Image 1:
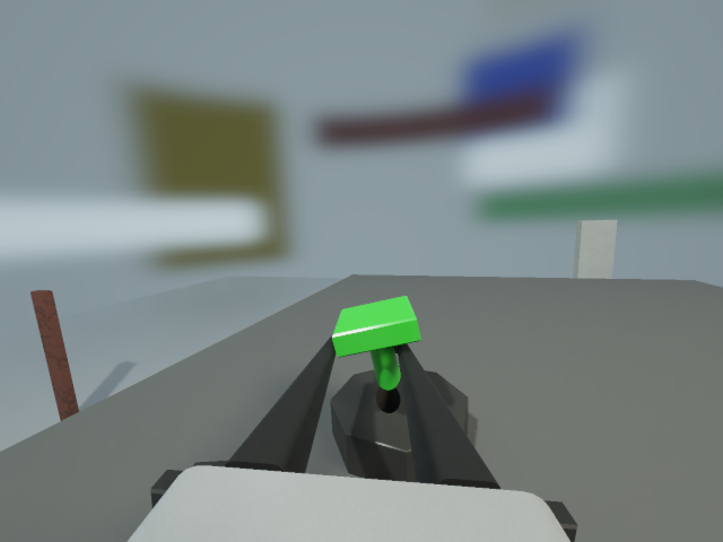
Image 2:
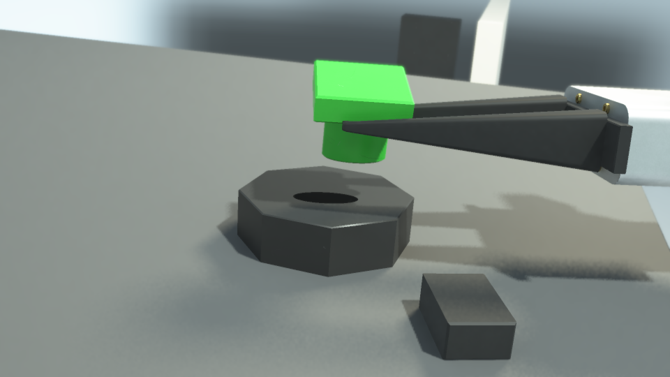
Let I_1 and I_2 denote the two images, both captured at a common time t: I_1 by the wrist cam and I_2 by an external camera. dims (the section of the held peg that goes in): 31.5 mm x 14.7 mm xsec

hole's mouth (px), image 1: [387, 397]
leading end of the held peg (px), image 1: [388, 376]
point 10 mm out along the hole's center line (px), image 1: [387, 383]
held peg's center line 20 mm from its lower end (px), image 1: [381, 346]
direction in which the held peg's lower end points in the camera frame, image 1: [0.23, 0.96, 0.16]
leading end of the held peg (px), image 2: [353, 157]
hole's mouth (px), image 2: [325, 197]
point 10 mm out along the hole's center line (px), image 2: [326, 178]
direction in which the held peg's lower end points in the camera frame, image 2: [-0.09, 0.86, 0.50]
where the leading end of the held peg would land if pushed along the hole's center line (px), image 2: [350, 198]
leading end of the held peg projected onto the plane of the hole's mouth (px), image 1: [389, 409]
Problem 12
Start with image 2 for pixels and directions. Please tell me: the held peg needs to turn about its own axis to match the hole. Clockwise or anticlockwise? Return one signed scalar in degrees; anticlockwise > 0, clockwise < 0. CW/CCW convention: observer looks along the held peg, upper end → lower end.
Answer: 0.4
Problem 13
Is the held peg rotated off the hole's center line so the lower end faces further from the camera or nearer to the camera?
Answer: further
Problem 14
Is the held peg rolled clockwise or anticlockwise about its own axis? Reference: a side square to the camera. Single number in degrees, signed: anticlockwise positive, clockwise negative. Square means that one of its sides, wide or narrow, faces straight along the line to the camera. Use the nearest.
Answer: 6.2
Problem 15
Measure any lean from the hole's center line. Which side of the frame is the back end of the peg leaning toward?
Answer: Right
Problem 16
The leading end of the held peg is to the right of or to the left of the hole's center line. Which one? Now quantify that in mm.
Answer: right, 12.3 mm
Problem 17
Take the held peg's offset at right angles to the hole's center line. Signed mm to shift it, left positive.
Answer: 12.3 mm
